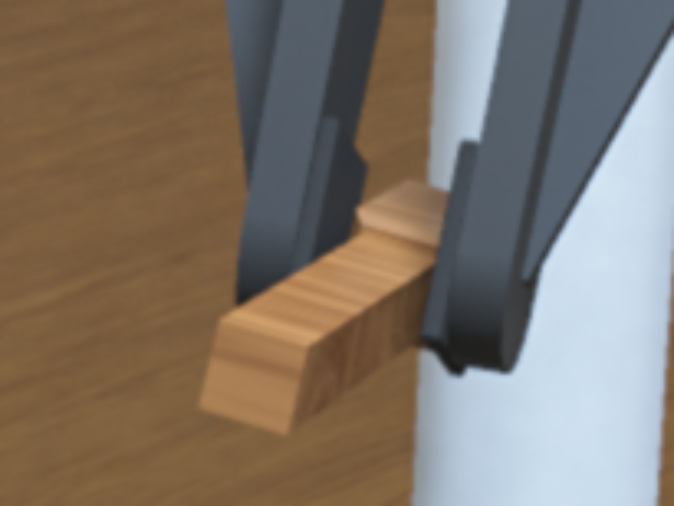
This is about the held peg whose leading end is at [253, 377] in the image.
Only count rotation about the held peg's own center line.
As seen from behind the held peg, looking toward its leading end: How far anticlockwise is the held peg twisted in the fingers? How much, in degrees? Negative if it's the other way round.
6

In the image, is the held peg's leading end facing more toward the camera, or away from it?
Toward
